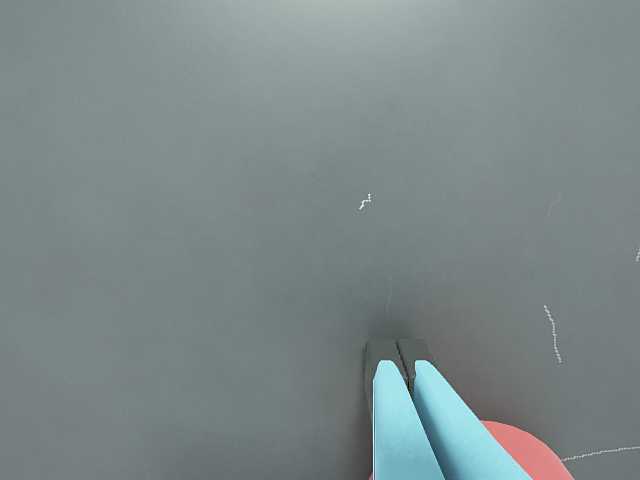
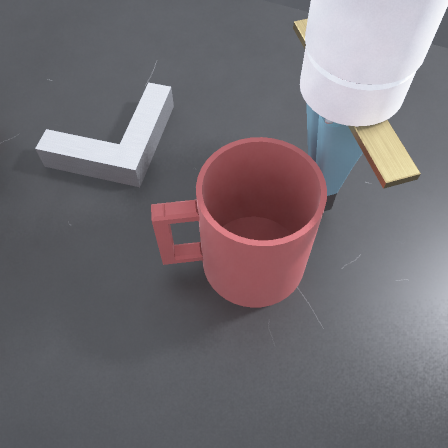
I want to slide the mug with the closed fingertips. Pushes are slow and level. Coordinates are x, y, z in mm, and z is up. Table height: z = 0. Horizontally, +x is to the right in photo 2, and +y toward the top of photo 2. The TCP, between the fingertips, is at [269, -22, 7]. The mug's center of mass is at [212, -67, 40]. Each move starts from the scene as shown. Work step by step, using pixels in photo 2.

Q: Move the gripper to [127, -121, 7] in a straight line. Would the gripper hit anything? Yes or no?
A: Path of the gripper's tip: [317, 202] to [120, 327]
Height above the table: 7 mm to 7 mm
After 10 mm, a finger hits the mug at [309, 157].
Answer: Yes

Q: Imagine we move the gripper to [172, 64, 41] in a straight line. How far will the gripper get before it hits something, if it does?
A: Path of the gripper's tip: [317, 202] to [193, 90]
Height above the table: 7 mm to 41 mm
Nothing is in the way.
Answer: All the way
